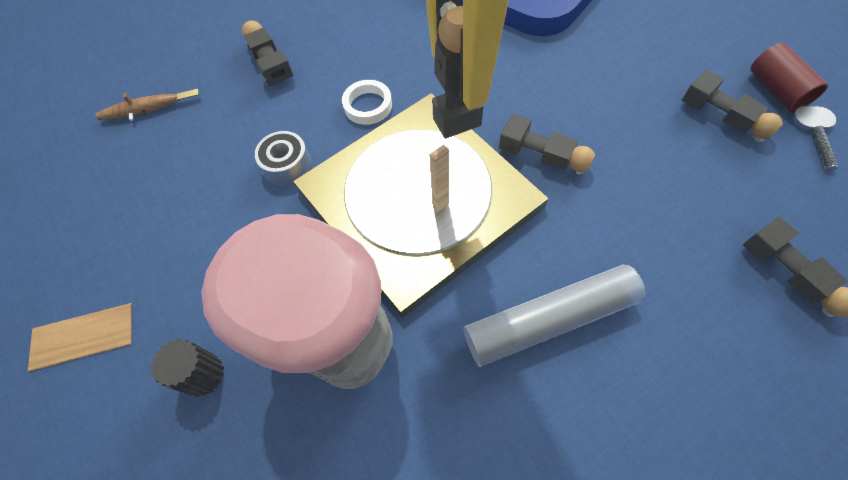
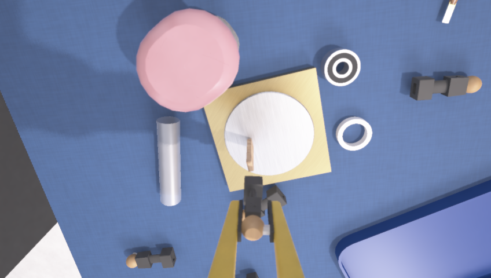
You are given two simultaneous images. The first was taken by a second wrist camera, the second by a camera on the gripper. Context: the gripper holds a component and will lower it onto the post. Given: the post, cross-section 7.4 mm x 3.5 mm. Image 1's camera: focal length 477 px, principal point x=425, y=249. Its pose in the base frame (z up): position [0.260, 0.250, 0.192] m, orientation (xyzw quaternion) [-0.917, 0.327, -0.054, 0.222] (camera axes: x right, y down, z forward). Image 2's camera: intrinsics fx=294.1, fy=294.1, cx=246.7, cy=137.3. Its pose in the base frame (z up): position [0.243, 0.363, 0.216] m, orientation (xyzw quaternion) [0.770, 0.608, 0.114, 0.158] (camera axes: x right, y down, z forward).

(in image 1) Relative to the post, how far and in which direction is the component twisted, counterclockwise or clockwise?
It's twisted 16° clockwise.

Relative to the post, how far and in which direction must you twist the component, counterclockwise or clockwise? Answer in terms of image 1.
Twist it 16° counterclockwise.

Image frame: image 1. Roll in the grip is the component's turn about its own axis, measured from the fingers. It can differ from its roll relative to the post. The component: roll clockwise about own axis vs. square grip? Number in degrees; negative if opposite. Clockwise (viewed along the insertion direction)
2

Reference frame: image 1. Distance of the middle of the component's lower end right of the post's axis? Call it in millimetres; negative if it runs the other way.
7

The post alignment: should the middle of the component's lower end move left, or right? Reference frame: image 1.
left

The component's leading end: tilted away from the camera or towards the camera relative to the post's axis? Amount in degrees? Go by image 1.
0°

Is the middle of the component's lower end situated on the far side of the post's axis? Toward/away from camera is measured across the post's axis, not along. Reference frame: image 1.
yes

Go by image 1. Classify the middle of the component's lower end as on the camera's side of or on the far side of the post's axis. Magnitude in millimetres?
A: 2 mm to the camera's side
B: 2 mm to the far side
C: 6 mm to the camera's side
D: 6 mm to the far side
D
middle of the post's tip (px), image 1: x=439, y=150
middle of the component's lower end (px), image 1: x=457, y=121
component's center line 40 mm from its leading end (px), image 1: x=459, y=30
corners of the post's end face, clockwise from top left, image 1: x=431, y=152, x=443, y=145, x=446, y=147, x=435, y=155
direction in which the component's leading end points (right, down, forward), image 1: [0.04, 0.44, 0.90]
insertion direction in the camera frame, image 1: [0.05, 0.44, 0.90]
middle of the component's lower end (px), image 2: x=253, y=186
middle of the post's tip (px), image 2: x=249, y=167
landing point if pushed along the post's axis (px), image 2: x=253, y=178
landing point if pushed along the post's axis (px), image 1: x=456, y=138
